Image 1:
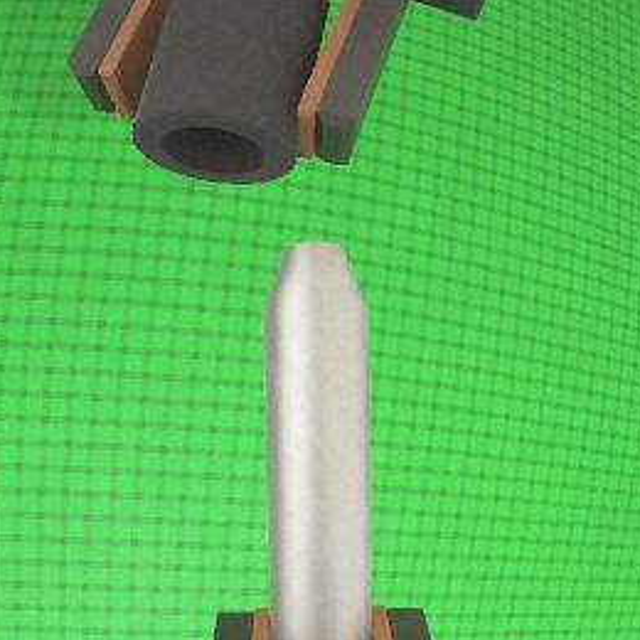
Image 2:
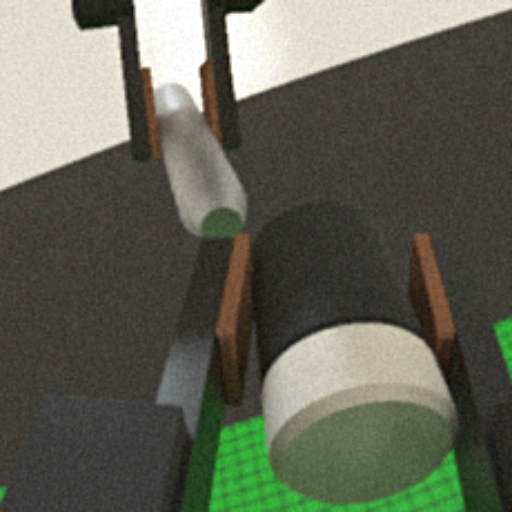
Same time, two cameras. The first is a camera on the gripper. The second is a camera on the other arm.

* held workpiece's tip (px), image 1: (313, 250)
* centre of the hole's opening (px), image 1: (212, 151)
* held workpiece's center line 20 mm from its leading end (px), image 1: (317, 403)
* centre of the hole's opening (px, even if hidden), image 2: (317, 260)
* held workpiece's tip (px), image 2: (221, 226)
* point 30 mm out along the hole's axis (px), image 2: (296, 177)
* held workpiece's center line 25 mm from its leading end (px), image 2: (200, 174)
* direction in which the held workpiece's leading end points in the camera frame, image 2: [0.33, 0.36, -0.87]
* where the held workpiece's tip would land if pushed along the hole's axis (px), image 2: (222, 266)
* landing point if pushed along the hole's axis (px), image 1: (329, 166)
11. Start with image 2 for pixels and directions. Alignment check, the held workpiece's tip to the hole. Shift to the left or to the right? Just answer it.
right
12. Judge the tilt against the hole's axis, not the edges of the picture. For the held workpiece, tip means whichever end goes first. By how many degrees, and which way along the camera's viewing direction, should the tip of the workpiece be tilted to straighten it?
3° away from the camera
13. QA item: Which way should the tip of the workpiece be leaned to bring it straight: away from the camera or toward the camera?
The tip should be leaned 3° away from the camera.
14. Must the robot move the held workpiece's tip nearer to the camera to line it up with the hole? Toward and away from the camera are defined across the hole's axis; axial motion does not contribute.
no
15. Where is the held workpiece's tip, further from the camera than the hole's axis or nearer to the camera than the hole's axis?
nearer
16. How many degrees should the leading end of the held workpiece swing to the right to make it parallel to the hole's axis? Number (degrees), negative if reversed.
-11
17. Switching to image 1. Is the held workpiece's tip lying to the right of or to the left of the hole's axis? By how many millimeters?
16 mm right
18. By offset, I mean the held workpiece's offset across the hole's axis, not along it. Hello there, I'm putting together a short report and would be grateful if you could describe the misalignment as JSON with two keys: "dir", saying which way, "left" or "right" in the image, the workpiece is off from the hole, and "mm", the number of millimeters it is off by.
{"dir": "right", "mm": 16}
